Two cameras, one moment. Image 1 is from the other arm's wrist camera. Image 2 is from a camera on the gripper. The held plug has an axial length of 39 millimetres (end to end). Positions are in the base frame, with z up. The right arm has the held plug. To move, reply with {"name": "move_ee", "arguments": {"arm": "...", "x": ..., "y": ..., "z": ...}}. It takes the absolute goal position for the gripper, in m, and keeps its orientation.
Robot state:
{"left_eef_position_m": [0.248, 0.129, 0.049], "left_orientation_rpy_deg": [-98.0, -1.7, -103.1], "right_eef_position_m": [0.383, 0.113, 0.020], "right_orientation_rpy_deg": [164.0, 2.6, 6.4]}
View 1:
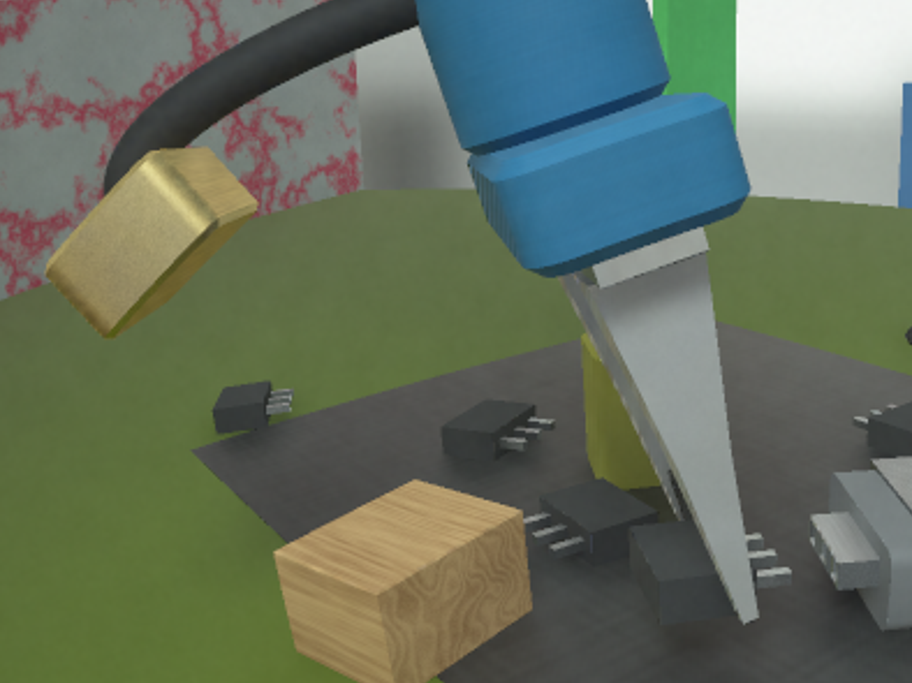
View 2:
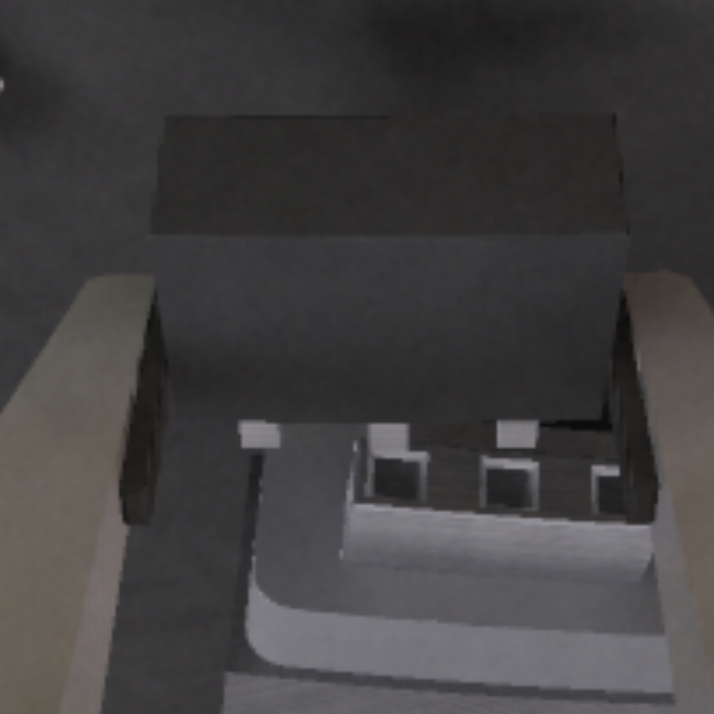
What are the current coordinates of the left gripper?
[0.248, 0.129, 0.049]
